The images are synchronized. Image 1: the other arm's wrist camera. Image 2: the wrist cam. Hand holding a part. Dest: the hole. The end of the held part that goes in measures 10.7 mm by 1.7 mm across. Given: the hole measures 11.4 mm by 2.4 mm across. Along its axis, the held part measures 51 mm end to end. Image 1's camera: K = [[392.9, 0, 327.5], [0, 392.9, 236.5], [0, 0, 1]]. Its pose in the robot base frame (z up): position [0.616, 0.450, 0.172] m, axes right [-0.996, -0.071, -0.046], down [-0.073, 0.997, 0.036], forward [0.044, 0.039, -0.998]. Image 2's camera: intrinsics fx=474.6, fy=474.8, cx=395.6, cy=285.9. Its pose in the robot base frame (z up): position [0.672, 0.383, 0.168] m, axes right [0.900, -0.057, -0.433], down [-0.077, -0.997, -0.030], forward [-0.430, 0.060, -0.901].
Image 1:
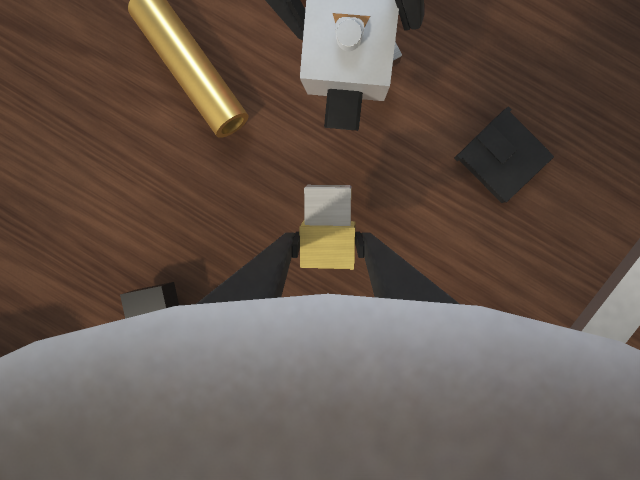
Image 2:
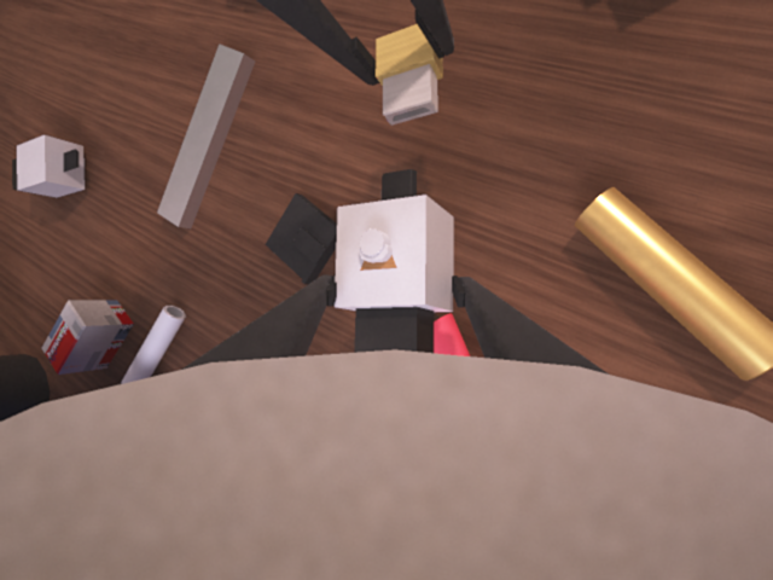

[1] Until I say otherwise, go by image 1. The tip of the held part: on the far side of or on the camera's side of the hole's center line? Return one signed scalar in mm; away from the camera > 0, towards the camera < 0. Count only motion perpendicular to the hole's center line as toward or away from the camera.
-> 0

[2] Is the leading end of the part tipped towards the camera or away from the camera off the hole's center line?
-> towards

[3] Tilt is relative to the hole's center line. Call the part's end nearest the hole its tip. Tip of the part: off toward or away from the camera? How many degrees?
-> Toward, 8°

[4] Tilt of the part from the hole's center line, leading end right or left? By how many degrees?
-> left, 6°

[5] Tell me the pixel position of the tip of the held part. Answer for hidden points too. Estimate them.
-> (341, 128)

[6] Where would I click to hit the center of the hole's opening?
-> (328, 186)

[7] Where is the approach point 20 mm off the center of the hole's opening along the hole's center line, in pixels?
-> (328, 120)

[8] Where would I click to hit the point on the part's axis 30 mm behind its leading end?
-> (351, 24)

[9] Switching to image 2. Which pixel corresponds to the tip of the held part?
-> (397, 172)

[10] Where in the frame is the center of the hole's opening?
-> (410, 114)

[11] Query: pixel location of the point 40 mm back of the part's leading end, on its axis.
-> (395, 318)

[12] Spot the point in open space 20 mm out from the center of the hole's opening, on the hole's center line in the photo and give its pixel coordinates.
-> (411, 177)

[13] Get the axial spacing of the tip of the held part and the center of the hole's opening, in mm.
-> 17 mm

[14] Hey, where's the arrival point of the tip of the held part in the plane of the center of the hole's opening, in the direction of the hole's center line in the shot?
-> (397, 117)

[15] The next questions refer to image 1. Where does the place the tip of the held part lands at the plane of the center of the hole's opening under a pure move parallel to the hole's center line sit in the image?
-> (340, 186)

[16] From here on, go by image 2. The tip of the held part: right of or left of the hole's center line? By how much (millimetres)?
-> left, 4 mm

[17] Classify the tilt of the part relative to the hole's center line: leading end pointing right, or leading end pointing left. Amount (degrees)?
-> right, 2°

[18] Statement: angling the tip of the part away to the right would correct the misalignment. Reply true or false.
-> false

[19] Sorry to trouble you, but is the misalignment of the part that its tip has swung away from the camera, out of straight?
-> No
